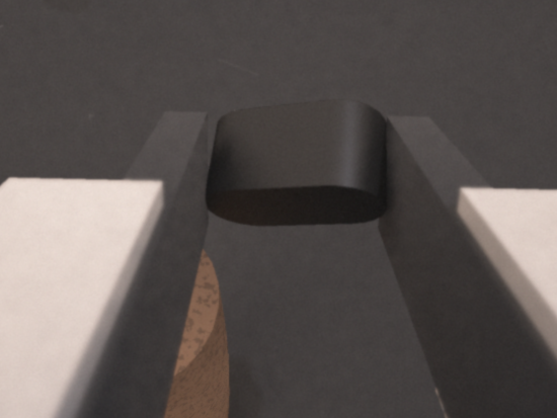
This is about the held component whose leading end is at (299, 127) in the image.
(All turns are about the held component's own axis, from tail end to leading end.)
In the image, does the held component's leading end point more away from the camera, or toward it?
Away

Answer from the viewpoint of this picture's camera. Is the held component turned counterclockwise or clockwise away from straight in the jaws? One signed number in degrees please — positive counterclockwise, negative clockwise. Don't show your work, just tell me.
22
